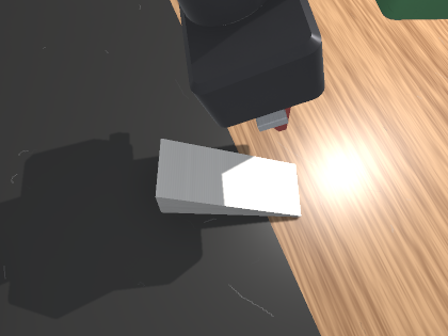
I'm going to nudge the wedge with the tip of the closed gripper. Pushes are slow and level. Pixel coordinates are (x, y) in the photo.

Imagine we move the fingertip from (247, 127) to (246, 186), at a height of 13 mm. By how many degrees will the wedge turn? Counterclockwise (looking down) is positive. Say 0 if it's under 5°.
-33
